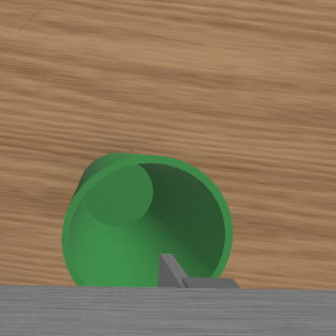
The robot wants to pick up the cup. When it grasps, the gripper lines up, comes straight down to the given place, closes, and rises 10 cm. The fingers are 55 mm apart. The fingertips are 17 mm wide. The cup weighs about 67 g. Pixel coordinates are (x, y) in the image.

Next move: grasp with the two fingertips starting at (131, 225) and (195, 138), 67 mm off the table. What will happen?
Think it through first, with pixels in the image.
Way in: clear.
The fingers overlap it by 27 mm from their tips.
Width at the pads: 5 mm
Once gripped, the pads press on it about 10° from head-on.
Weight: about 67 g
Center of mass: (128, 209), 35 mm horizontally from the middle of where it's gripped
The pads can hold that.
Answer: It's held firmly, and lifts cleanly.
